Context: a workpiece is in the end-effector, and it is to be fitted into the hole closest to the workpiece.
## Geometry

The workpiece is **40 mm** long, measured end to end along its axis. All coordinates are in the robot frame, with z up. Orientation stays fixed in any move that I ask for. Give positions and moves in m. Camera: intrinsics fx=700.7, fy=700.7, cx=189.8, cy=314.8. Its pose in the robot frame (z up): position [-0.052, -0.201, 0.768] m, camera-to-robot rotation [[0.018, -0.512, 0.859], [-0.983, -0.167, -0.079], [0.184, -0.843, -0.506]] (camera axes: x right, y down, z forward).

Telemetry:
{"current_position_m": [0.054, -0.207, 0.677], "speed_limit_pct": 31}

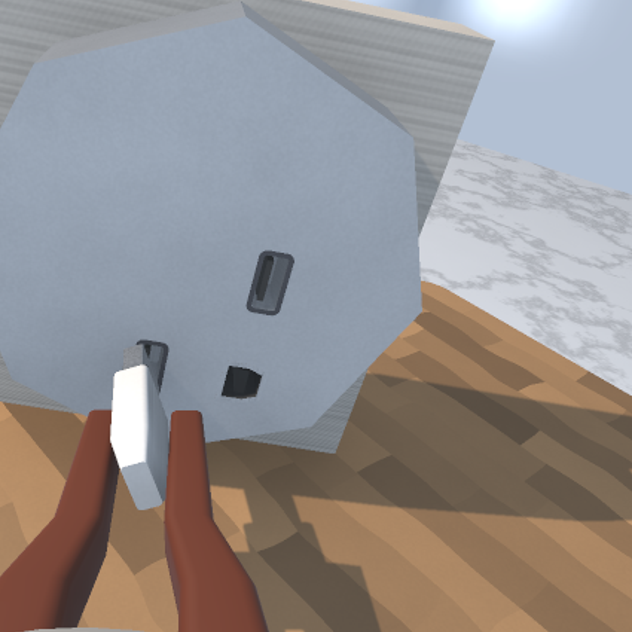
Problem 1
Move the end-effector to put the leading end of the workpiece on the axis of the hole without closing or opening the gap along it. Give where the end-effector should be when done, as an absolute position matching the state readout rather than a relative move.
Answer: [0.054, -0.209, 0.677]
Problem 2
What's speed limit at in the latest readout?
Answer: 31%
